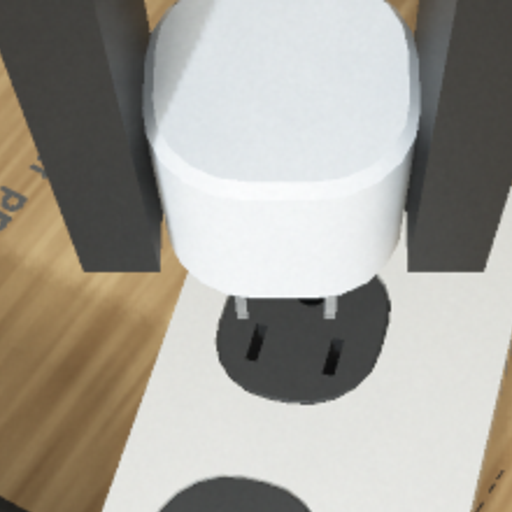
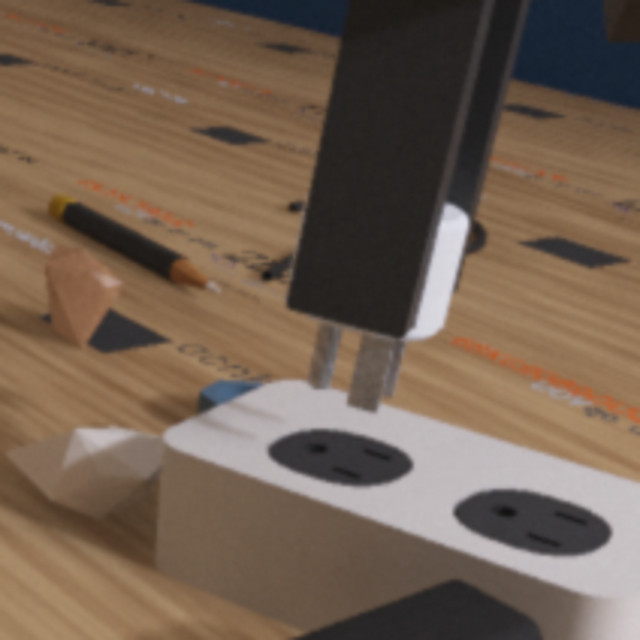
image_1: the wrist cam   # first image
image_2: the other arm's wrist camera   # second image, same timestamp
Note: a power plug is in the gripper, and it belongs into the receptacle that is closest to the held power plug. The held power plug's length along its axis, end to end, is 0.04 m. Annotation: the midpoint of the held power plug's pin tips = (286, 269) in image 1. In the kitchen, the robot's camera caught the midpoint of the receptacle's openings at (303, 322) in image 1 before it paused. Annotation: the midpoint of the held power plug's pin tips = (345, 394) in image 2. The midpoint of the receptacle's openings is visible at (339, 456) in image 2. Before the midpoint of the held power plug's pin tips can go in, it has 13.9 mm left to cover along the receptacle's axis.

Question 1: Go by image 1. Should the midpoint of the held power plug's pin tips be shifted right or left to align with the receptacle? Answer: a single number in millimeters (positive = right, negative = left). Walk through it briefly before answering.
Tip at (286, 269), receptacle at (303, 322)
Gap along the axis ≈ 13.9 mm
Pushed straight in, it lands at (295, 322)
Its miss has a component of 7.5 px left
Scale that way ≈ 6.22 px/mm
Offset = 7.5 / 6.22 = 1.2 mm
Answer: 1.2
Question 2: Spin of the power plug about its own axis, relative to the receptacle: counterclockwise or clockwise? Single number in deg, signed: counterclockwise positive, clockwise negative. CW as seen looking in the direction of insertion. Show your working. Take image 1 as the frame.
Across its tip, its midline runs from (238, 269) to (334, 269)
Matched to the receptacle, that would run from (240, 258) to (333, 280)
So it's rolled about 15° counterclockwise
Answer: 15
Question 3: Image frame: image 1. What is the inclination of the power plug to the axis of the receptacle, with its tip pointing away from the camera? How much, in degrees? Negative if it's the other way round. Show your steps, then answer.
If it were straight, the power plug would be seen about 37° from end-on
It's seen about 32° from end-on
Its top leans 37 - 32 = 5° toward the camera, so its tip points away from the camera
Answer: 5
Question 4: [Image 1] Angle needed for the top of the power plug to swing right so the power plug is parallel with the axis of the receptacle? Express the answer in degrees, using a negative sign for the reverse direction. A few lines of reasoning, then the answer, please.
Tip at (286, 269)
30 mm back along its center line: (283, 133)
If it were straight, that would be at (261, 117)
The difference has a component of 18.6 px right
At about 8.33 px/mm, that's 18.6 / 8.33 = 2.2 mm
Its top leans asin(2.2 / 30) = 4° that way, so its tip points left
Answer: -4
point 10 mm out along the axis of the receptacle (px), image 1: (297, 285)
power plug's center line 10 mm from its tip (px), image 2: (356, 347)
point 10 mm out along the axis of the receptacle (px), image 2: (345, 410)
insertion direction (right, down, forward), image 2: [-0.07, 0.91, 0.40]
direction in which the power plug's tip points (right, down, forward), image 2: [-0.18, 0.92, 0.35]
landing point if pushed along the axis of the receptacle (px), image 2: (337, 458)
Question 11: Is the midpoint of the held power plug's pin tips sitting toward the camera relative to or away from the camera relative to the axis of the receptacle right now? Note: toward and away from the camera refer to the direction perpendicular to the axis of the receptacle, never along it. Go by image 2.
toward
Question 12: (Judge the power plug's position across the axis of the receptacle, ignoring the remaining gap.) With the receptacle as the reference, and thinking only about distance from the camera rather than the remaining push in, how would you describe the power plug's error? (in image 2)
Closer to the camera than the target
